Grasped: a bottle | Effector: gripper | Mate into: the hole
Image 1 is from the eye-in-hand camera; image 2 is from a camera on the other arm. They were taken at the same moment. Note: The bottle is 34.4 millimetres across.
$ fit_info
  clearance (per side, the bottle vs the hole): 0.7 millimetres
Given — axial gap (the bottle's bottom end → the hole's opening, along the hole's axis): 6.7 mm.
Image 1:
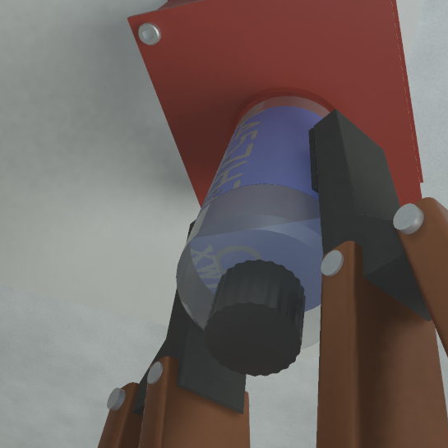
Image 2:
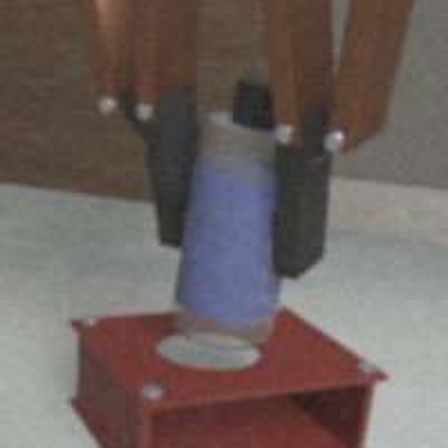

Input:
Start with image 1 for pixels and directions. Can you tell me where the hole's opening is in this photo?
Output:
(288, 145)
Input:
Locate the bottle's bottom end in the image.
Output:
(289, 148)
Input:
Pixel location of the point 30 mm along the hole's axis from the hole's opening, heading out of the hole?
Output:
(270, 199)
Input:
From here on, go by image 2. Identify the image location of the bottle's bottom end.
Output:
(219, 330)
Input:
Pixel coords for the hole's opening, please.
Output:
(208, 346)
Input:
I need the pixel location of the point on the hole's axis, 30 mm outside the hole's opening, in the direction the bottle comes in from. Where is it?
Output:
(215, 261)
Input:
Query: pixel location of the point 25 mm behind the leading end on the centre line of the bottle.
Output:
(232, 260)
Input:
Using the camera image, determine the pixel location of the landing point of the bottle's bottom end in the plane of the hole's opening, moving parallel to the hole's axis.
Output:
(217, 348)
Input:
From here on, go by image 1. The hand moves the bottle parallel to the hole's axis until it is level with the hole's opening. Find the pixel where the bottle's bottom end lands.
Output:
(293, 137)
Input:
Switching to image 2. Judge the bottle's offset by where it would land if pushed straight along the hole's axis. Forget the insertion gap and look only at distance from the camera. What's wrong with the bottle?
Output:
Too close to the camera.
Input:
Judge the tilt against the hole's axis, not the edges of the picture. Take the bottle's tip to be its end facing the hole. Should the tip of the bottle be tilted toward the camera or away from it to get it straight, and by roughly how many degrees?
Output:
Toward the camera, 3°
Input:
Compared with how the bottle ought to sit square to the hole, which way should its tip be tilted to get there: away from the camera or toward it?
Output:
Toward it
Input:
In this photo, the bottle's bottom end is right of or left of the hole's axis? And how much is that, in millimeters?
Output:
3.2 mm right
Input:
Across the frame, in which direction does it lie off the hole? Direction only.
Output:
right
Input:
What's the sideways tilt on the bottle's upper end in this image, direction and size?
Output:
Right, 5°
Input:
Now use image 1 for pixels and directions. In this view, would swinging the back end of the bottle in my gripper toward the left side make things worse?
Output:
No
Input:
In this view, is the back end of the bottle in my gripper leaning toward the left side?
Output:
No
